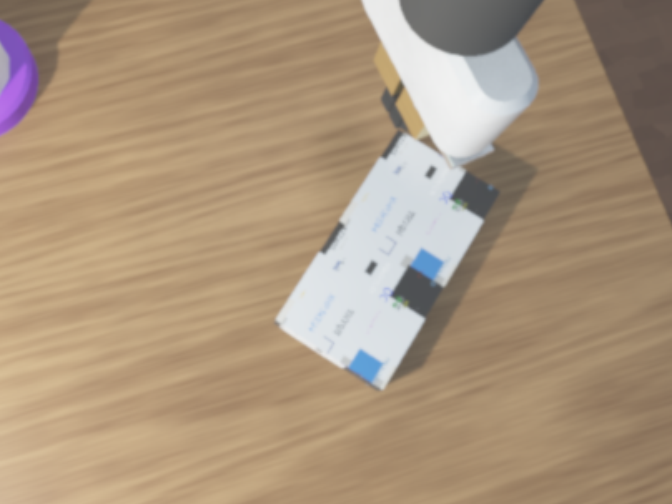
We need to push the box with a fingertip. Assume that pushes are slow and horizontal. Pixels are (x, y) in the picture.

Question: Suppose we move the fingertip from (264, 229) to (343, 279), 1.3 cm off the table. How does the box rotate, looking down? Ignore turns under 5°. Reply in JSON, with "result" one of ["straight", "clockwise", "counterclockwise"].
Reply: {"result": "counterclockwise"}
